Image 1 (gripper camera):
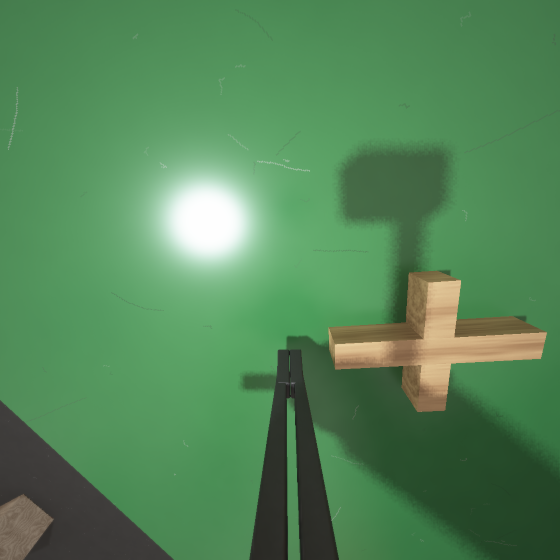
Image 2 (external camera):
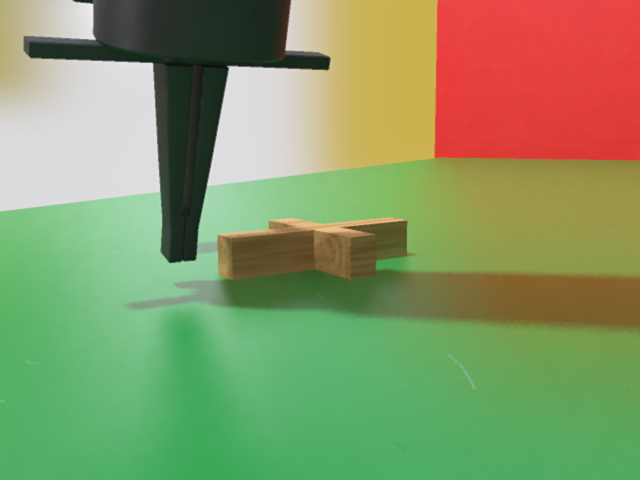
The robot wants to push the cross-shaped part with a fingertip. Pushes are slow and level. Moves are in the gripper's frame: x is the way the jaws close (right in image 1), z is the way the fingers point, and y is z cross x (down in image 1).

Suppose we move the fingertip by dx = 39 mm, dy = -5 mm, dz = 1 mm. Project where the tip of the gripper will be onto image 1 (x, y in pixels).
(360, 347)

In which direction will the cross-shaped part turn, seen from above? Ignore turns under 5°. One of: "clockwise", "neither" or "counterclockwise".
neither
